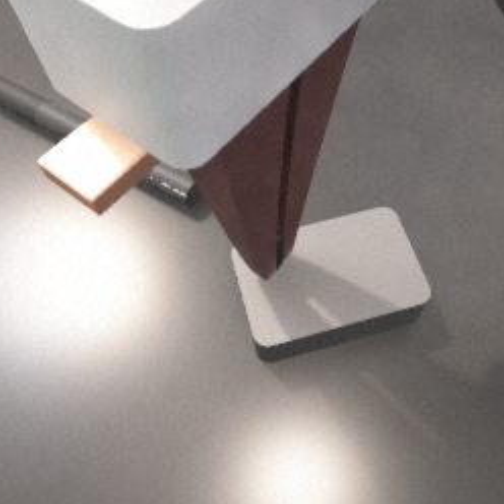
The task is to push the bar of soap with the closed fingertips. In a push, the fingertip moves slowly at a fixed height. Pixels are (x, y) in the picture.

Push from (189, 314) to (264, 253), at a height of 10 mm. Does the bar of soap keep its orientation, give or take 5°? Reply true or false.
false
